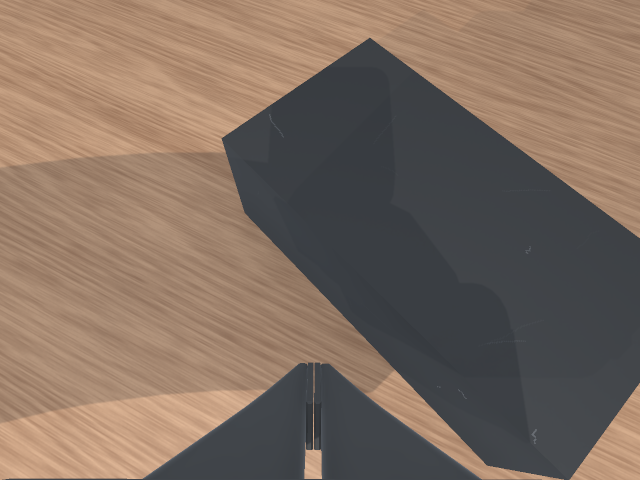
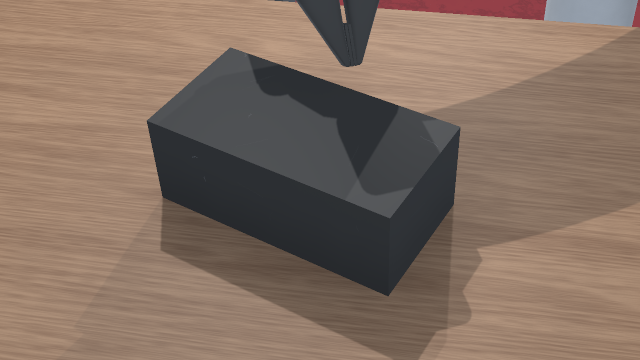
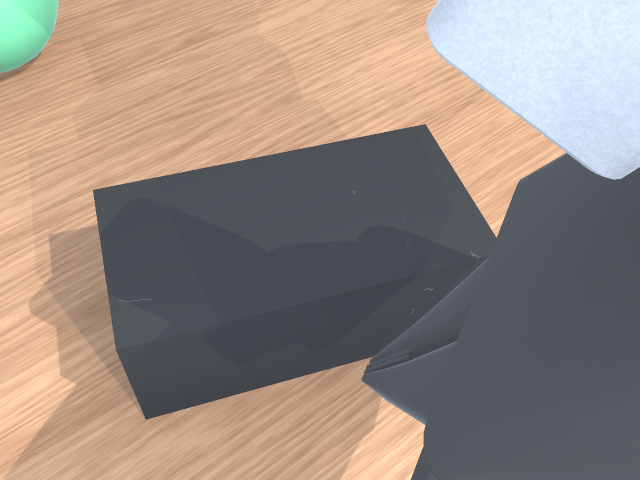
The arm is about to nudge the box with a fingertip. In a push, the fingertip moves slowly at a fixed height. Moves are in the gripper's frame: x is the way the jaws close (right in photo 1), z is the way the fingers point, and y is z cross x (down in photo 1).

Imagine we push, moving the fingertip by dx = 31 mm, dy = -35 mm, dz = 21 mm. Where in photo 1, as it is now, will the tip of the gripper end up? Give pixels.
(419, 237)

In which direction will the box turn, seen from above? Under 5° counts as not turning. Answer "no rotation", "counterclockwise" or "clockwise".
no rotation

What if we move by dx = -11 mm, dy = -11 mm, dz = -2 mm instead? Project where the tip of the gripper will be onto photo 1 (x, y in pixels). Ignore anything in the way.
(270, 340)

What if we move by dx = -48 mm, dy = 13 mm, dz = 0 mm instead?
(126, 430)

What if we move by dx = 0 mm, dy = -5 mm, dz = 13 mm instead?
(314, 345)

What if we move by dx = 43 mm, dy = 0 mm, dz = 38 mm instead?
(439, 333)
